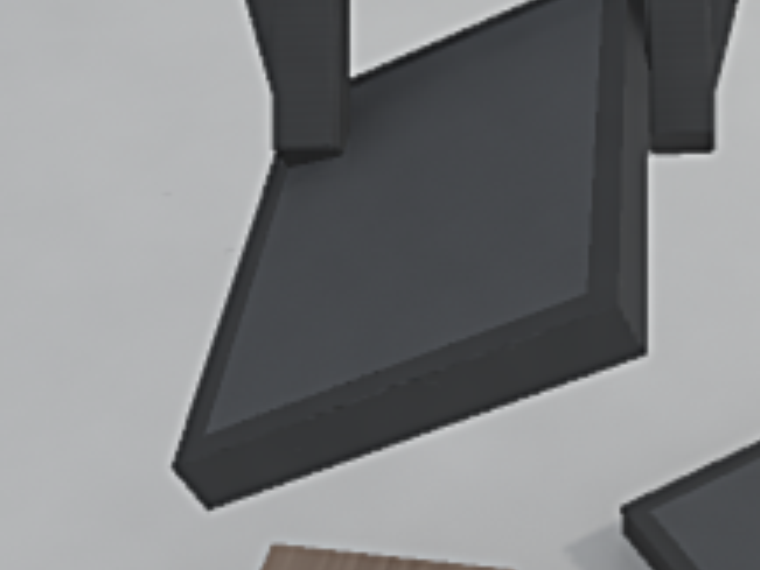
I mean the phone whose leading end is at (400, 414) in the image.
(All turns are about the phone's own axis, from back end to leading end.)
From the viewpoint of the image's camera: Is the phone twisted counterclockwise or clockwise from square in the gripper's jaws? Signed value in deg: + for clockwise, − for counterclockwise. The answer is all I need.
-22
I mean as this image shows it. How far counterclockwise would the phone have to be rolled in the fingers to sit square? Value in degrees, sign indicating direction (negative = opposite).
-22
